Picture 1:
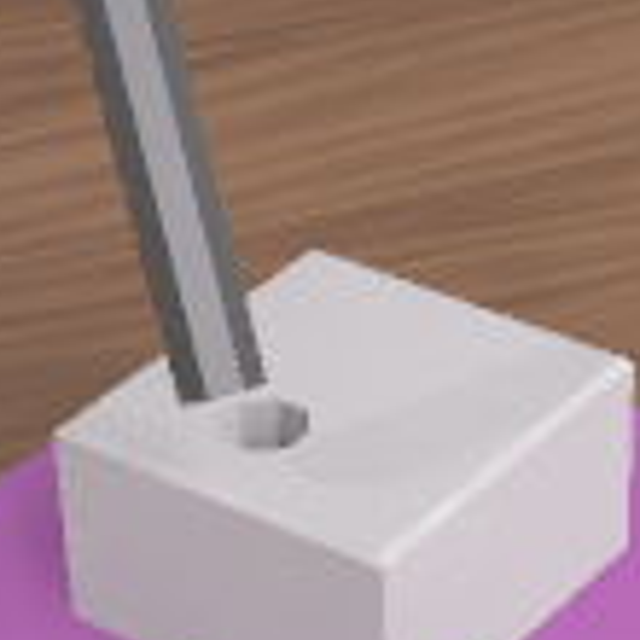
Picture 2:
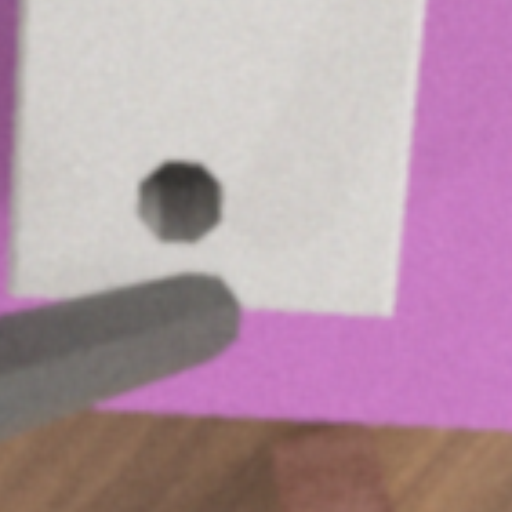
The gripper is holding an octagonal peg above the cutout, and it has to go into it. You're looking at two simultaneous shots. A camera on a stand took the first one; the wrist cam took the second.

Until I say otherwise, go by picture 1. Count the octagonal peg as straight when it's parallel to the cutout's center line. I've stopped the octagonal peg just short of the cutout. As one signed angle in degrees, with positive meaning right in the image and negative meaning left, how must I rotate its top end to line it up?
11°
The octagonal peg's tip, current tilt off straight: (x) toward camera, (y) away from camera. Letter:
x
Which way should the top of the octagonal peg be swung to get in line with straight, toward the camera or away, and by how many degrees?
Toward the camera, 27°
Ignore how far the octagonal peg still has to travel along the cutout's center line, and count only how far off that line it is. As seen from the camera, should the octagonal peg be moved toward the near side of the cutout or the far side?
far
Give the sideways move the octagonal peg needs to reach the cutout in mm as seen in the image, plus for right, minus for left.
+4.4 mm
